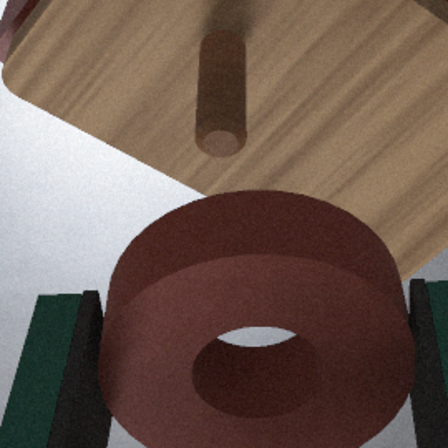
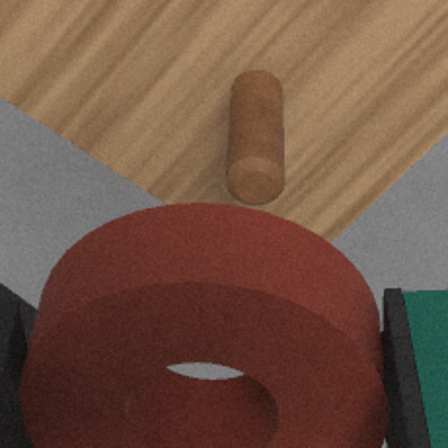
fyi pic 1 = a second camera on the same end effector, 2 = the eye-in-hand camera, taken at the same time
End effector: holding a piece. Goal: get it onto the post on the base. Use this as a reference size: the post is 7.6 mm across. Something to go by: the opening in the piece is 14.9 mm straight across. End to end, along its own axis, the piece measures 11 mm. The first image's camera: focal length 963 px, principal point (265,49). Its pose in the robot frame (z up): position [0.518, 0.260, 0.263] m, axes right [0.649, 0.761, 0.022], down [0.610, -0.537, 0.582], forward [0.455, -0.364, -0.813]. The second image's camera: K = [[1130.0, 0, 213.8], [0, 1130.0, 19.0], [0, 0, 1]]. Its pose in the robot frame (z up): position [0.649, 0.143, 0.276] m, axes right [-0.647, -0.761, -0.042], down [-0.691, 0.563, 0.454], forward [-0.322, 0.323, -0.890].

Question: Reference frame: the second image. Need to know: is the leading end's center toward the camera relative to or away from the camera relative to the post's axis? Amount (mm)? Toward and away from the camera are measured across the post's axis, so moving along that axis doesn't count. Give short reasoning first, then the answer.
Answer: The second image: leading end at (208,330), post at (255,187)
The first image: leading end at (255,303), post at (220,143)
Let g be the gap along the axis, d the offset away from the second image's camera, and s the offset to the right in the second image
s ≈ -4.6 mm
In the second image it looks 14.9 mm out along the axis: 0.58 g + 0.81 d + 0.02 s = 14.9
In the first image it looks 19.2 mm out along the axis: 0.66 g - 0.75 d + 0.02 s = 19.2
Solving: g = 27.7 mm, d = -1.3 mm
Final answer: 1.3 mm toward
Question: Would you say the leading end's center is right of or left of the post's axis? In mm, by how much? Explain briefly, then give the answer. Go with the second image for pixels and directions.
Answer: Leading end at (208,330), post at (255,187)
Gap along the axis ≈ 27.8 mm
Pushed straight on, it lands at (218,176)
Its miss has a component of 36.8 px left
Scale that way ≈ 7.92 px/mm
Offset = 36.8 / 7.92 = 4.6 mm
Final answer: 4.6 mm left
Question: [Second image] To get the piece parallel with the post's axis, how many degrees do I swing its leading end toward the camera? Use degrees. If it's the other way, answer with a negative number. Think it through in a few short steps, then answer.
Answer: If it were straight, the piece would be seen about 43° from end-on
It's seen about 48° from end-on
Its rear end leans 48 - 43 = 5° away from the camera, so its leading end points toward the camera
Final answer: -5
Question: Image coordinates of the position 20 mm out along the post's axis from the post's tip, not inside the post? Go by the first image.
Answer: (218,248)
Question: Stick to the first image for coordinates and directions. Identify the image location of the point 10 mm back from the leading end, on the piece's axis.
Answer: (257,368)
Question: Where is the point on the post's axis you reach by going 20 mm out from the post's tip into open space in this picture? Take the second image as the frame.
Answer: (253,292)
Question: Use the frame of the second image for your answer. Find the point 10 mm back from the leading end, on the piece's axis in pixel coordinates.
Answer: (202,409)
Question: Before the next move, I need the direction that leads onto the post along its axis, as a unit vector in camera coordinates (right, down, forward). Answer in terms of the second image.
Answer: [0.04, -0.45, 0.89]
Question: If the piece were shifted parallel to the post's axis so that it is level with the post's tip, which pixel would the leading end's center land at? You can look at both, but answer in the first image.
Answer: (252,150)
